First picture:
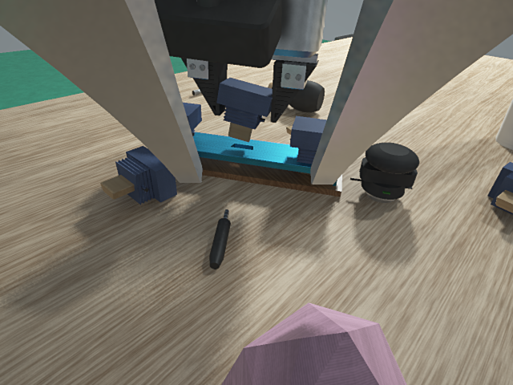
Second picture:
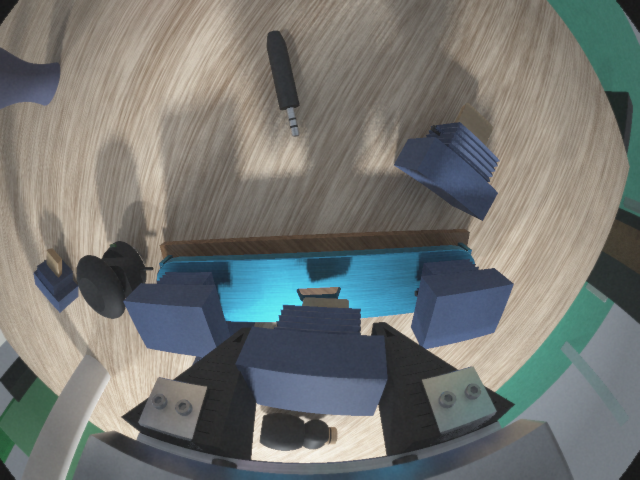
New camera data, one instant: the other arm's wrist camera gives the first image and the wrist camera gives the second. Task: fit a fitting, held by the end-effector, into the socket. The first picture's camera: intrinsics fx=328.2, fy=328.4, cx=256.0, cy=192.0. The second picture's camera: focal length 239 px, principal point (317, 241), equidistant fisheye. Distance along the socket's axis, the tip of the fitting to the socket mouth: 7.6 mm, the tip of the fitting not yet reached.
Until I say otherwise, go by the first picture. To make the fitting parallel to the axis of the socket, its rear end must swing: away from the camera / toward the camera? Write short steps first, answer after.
If it were straight, the fitting would be seen about 64° from end-on
It's seen about 68° from end-on
Its rear end leans 68 - 64 = 4° away from the camera, so its tip points toward the camera
=> toward
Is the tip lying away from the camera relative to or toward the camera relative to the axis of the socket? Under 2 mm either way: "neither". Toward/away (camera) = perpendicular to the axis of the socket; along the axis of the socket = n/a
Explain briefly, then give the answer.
The first picture: tip at (239, 138), socket at (242, 146)
The second picture: tip at (326, 303), socket at (318, 294)
Let g be the gap along the axis, d the offset away from the first picture's camera, and s the offset to the right in the first picture
s ≈ -3.0 mm
In the first picture it looks 7.1 mm out along the axis: 0.89 g + 0.45 d = 7.1
In the second picture it looks 4.2 mm out along the axis: 0.56 g + 0.8 d + 0.21 s = 4.2
Solving: g = 7.6 mm, d = 0.7 mm
=> neither
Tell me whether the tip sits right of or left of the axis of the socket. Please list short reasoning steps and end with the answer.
Tip at (239, 138), socket at (242, 146)
Gap along the axis ≈ 7.6 mm
Pushed straight in, it lands at (239, 146)
Its miss has a component of 3.4 px left
Scale that way ≈ 1.13 px/mm
Offset = 3.4 / 1.13 = 3.0 mm
=> left
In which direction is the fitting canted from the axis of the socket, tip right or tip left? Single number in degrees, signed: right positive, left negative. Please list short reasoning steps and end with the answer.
Tip at (239, 138)
30 mm back along its center line: (246, 104)
If it were straight, that would be at (239, 104)
The difference has a component of 6.5 px right
At about 1.22 px/mm, that's 6.5 / 1.22 = 5.3 mm
Its rear end leans asin(5.3 / 30) = 10° that way, so its tip points left
=> -10
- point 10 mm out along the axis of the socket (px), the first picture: (242, 136)
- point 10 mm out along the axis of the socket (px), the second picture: (319, 307)
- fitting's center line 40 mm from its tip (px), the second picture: (313, 384)
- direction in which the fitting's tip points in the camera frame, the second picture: [0.13, -0.46, 0.88]
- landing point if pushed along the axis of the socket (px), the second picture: (325, 294)
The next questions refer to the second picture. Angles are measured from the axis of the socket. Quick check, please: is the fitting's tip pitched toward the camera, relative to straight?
Yes
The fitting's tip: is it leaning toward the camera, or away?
toward
